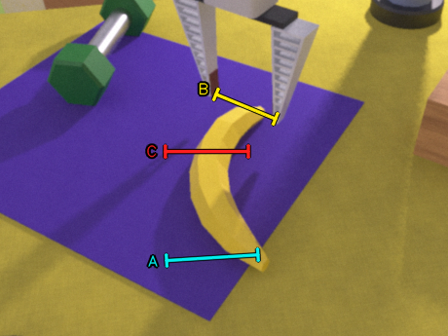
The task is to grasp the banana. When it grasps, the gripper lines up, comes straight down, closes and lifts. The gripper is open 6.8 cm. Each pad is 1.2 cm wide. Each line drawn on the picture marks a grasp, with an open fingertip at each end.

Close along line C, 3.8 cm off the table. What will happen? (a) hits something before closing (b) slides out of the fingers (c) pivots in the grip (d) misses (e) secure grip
d
